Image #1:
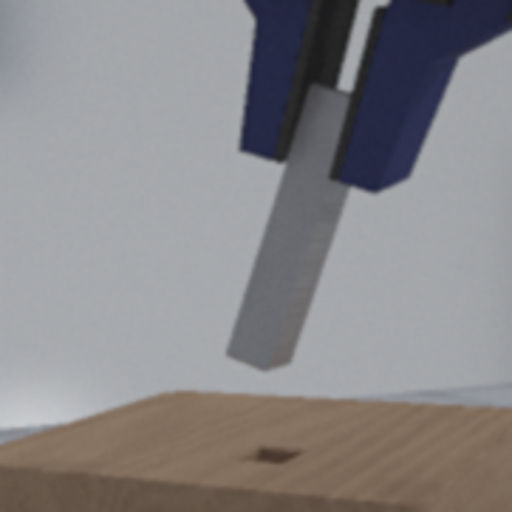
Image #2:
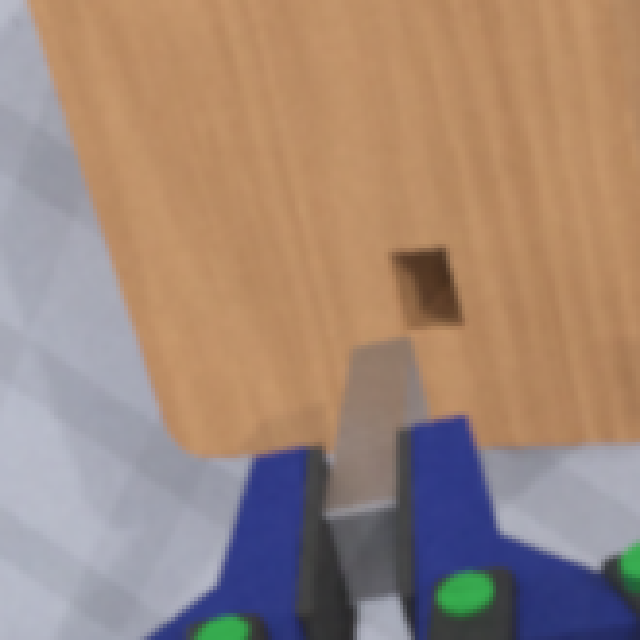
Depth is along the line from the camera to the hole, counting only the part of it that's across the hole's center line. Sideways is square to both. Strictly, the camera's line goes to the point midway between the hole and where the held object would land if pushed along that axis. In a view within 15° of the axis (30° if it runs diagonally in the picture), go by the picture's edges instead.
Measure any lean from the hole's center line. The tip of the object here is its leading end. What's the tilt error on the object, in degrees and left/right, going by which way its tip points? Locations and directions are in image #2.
12° left
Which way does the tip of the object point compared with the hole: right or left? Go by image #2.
Left
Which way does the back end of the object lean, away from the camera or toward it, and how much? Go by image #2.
Toward the camera, 15 degrees.
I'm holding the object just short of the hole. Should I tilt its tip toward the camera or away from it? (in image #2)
Toward the camera.
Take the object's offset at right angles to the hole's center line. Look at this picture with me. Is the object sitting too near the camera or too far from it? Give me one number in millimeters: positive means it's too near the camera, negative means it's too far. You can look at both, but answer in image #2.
-3.2 mm
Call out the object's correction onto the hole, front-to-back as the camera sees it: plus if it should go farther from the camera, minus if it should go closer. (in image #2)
-3.2 mm
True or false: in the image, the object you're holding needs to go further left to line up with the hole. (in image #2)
True
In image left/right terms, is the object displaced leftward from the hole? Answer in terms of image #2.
No
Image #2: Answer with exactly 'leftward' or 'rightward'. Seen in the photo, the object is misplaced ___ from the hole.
rightward
